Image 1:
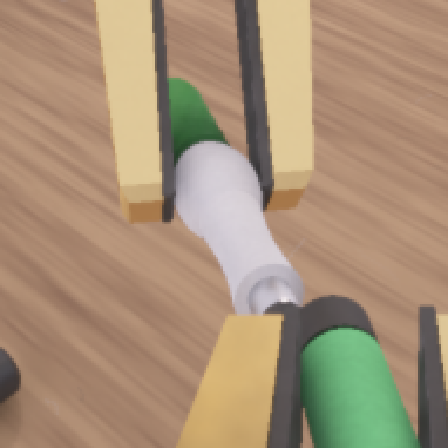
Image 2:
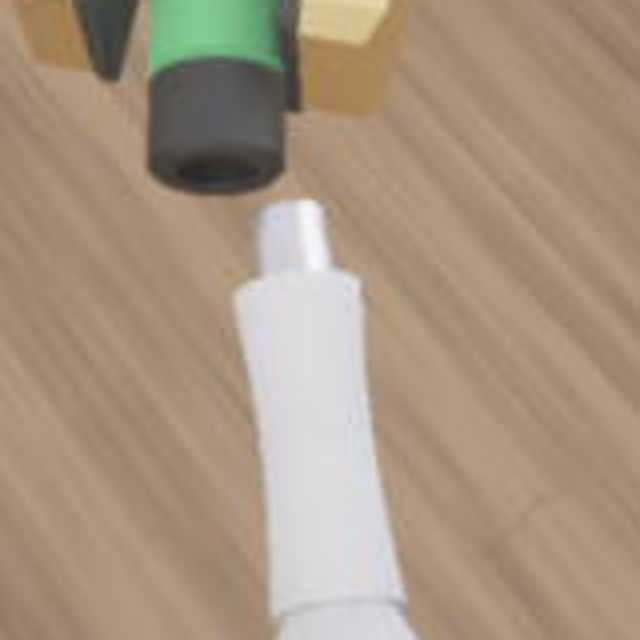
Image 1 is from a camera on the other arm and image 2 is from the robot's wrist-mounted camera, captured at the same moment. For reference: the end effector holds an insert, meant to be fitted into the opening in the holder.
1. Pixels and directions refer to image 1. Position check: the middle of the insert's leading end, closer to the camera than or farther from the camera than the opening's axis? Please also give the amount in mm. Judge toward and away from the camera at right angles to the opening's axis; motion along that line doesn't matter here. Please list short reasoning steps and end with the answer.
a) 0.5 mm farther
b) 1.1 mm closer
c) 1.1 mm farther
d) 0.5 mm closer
Image 1: tip at (281, 320), opening at (328, 332)
Image 2: tip at (286, 215), opening at (216, 173)
Let g be the gap along the axis, d the offset away from image 1's camera, and s the offset to the right in image 1
s ≈ -3.9 mm
In image 1 it looks 2.5 mm out along the axis: 0.54 g - 0.84 d - 0.03 s = 2.5
In image 2 it looks 2.3 mm out along the axis: 0.93 g + 0.36 d - 0.07 s = 2.3
Solving: g = 2.6 mm, d = -1.1 mm
Answer: b
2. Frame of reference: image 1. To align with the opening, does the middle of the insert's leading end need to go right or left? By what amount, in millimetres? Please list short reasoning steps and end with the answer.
Tip at (281, 320), opening at (328, 332)
Gap along the axis ≈ 2.7 mm
Pushed straight in, it lands at (285, 335)
Its miss has a component of 41.9 px left
Scale that way ≈ 10.75 px/mm
Offset = 41.9 / 10.75 = 3.9 mm
Answer: 3.9 mm right
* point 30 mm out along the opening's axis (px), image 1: (282, 196)
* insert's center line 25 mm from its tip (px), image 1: (226, 210)
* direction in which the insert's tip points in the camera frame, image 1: [0.31, 0.22, -0.92]
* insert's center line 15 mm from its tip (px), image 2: (320, 473)
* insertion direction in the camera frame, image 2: [0.00, -0.90, 0.43]
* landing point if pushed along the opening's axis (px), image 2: (286, 171)
